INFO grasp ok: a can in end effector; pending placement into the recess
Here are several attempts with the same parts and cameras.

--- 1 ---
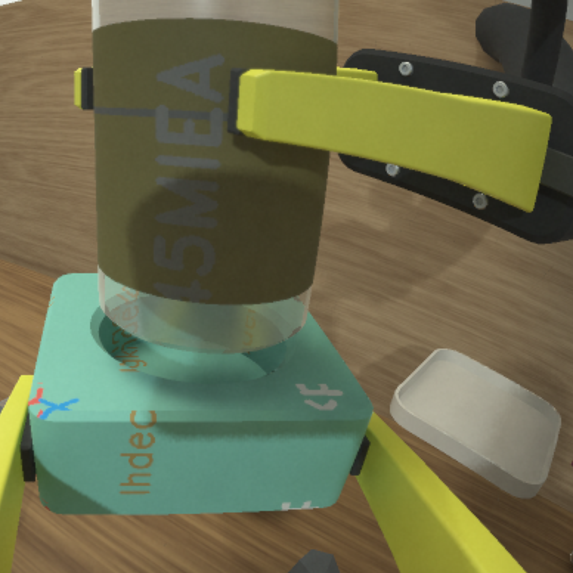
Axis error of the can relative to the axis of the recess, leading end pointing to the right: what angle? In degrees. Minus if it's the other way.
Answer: 1

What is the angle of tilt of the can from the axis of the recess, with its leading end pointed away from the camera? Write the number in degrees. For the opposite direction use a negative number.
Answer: -1

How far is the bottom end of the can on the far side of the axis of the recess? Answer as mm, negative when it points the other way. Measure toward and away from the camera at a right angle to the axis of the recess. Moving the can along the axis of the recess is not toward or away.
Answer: -9.2

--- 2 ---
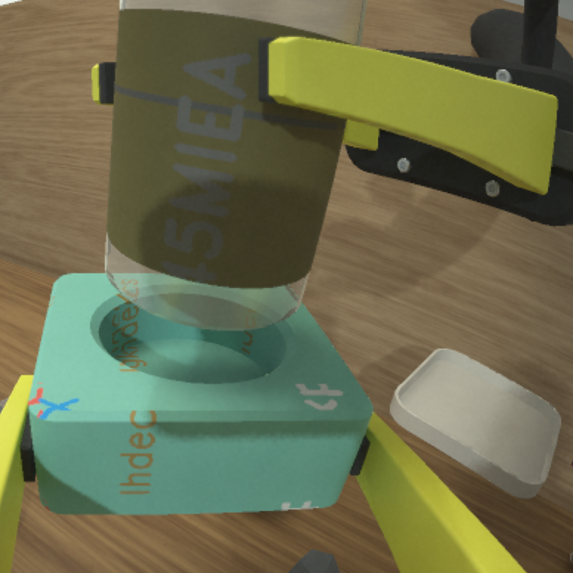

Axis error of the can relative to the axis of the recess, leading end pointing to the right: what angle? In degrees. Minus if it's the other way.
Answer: -4

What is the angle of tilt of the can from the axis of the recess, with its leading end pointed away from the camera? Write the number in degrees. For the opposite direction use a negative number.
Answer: 4

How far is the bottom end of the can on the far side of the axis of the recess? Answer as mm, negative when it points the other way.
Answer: -2.1

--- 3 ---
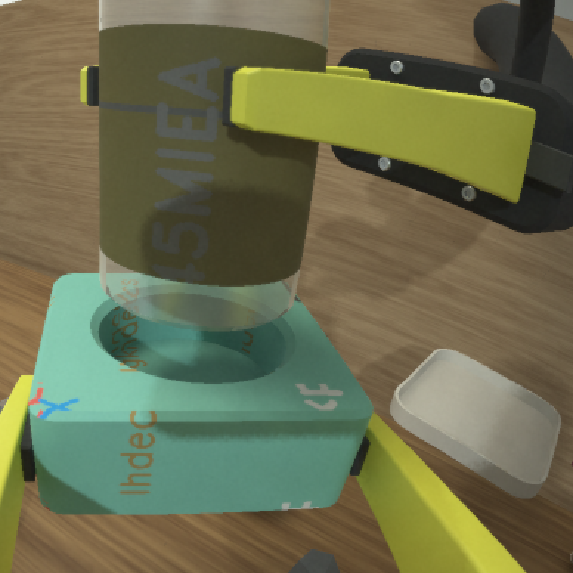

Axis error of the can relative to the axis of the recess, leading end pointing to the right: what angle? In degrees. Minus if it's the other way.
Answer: 0

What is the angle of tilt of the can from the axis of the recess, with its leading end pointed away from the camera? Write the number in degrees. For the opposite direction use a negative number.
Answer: 0

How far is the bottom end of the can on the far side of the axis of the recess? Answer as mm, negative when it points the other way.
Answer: -0.6

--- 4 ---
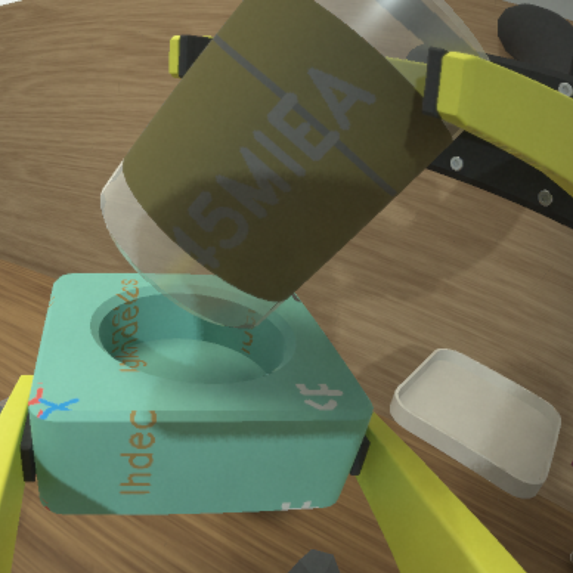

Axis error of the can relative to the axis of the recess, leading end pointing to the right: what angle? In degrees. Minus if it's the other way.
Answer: -33

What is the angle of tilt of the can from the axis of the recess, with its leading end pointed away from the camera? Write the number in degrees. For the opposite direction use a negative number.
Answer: 10

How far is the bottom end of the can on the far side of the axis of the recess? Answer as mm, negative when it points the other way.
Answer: -3.3

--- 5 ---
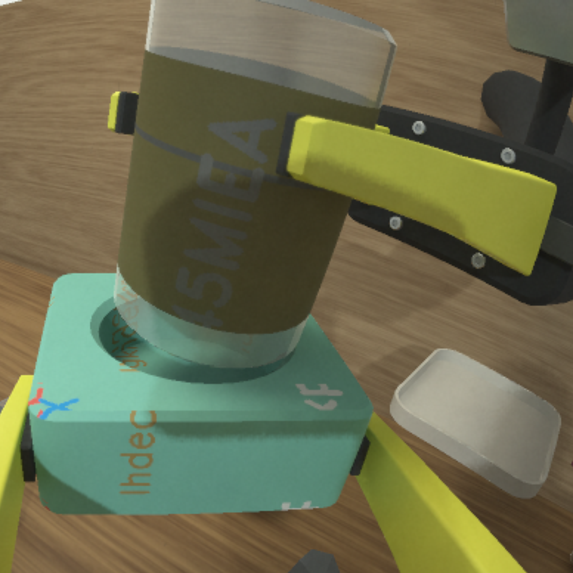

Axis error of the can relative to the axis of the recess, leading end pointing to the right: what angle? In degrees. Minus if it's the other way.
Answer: -7

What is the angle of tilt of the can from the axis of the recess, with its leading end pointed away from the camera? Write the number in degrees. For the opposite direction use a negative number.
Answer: 7

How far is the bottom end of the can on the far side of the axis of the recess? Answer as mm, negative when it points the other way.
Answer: -0.7

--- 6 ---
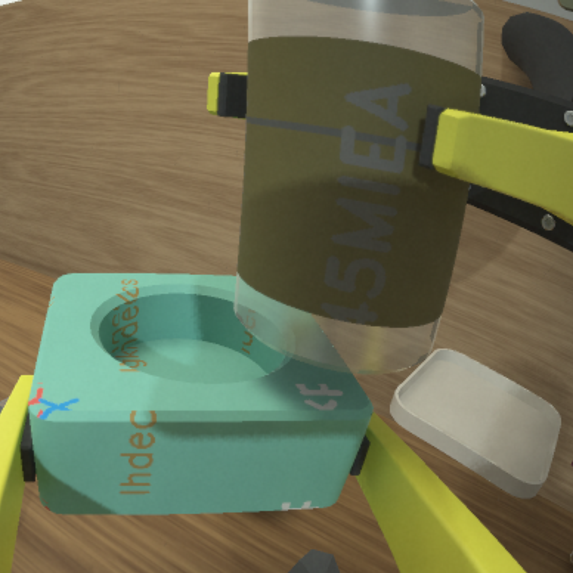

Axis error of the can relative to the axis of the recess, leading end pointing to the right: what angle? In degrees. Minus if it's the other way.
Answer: 2

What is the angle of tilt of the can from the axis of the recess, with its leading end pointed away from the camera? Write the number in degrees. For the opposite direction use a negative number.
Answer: -2

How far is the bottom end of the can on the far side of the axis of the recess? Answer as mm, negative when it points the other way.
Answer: -5.8

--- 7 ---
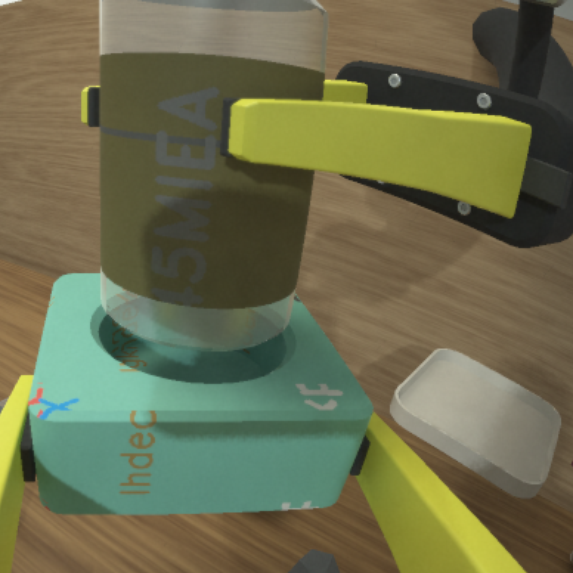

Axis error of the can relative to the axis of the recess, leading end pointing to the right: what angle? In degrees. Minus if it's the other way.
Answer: 0

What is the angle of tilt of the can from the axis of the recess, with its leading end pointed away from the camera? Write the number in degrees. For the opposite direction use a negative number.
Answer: 0

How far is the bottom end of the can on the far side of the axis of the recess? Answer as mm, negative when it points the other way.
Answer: 0.1

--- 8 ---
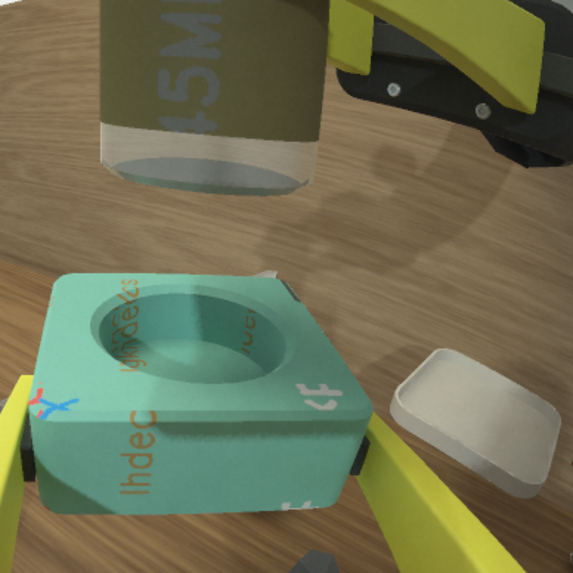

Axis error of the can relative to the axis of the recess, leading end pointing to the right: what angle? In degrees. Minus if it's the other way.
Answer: 0

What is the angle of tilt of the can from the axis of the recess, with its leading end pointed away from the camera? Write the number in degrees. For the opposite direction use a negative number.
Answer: 0

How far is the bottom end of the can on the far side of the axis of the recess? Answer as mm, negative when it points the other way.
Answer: 0.0
